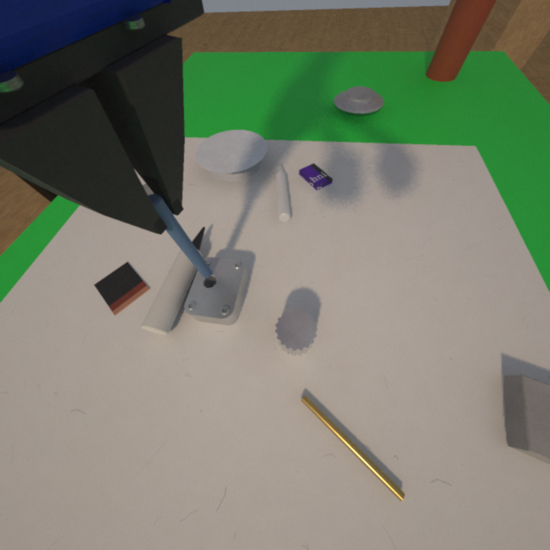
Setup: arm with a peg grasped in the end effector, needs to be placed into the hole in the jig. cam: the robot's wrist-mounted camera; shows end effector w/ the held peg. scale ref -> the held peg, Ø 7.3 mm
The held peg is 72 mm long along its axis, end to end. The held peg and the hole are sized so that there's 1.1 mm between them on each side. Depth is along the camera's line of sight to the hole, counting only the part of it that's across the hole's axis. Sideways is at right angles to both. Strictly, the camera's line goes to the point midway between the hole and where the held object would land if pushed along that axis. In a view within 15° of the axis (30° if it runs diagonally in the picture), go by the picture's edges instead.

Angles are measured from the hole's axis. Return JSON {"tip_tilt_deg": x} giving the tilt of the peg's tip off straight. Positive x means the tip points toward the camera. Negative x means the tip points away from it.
{"tip_tilt_deg": -2.2}
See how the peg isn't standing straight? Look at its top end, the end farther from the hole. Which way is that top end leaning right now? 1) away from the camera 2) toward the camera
2
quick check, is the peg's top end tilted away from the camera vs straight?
no
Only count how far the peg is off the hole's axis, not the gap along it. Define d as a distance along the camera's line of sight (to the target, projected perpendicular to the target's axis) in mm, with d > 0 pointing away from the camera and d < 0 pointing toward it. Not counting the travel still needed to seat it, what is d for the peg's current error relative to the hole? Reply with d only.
6.1
